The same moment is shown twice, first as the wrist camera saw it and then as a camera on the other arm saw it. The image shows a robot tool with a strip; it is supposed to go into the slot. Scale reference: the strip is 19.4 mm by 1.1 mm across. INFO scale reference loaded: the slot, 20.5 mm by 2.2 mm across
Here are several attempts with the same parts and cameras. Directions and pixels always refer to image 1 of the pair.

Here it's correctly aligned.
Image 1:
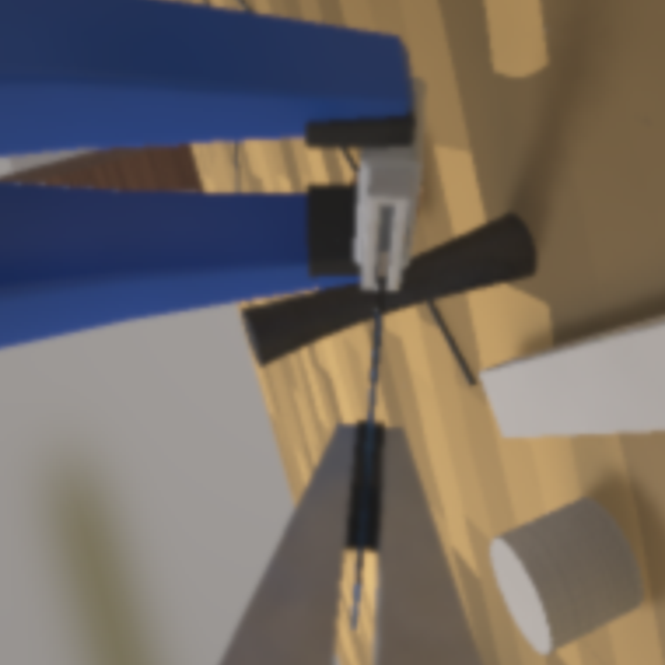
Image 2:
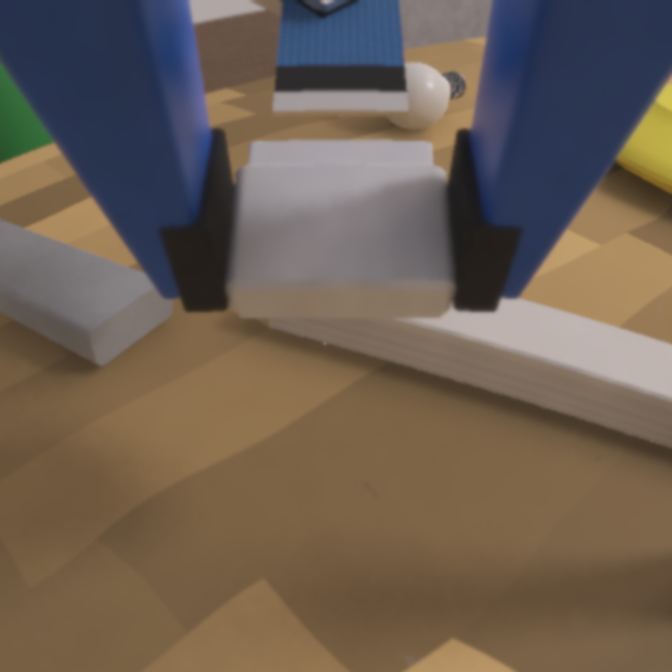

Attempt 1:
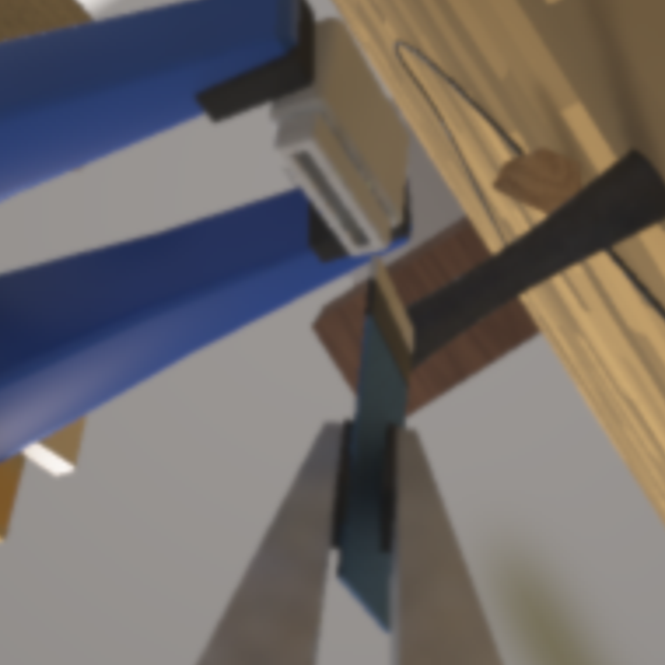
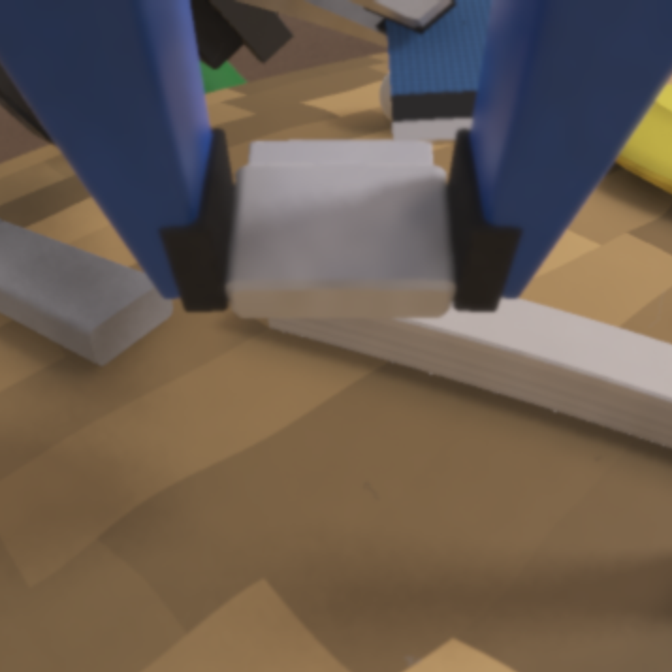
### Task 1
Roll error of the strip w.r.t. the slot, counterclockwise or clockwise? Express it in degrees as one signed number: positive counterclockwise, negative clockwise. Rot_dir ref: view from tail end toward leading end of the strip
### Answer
-8
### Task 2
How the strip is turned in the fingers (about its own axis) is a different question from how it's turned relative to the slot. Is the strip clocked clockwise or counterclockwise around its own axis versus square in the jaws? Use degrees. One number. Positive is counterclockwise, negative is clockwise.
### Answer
19
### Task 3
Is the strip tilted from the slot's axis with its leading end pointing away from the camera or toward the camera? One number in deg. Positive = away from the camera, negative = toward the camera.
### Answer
0
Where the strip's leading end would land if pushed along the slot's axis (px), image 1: [395, 271]
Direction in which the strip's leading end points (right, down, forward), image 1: [0.08, -0.75, 0.66]
